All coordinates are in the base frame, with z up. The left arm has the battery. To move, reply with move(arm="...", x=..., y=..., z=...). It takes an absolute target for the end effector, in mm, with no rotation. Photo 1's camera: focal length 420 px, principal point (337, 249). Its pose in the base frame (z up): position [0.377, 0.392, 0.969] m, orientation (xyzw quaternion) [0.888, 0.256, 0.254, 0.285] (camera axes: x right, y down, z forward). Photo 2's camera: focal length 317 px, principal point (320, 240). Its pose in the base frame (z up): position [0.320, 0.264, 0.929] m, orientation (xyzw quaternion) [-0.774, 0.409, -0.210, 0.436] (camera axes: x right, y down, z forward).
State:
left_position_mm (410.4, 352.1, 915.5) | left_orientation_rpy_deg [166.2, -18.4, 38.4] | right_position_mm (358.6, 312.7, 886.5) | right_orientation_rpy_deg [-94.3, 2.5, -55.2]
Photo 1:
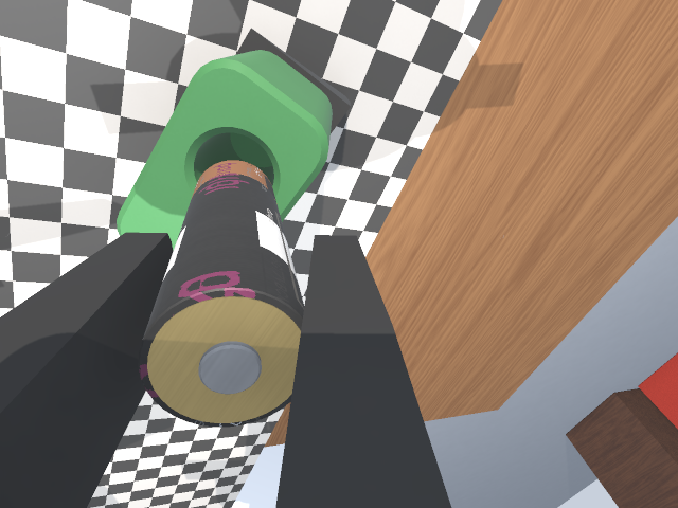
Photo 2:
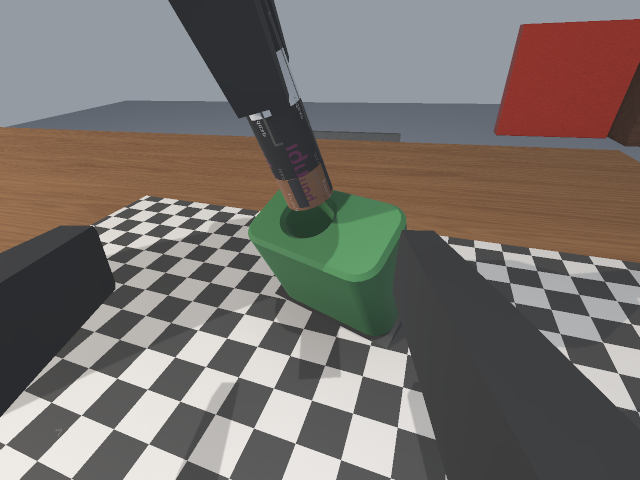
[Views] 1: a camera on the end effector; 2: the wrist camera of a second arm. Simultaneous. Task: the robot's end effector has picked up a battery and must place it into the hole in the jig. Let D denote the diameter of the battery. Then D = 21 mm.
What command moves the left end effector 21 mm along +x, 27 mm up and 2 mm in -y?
move(arm="left", x=431.4, y=350.1, z=942.5)
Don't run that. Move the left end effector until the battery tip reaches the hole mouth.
move(arm="left", x=410.0, y=353.8, z=906.1)
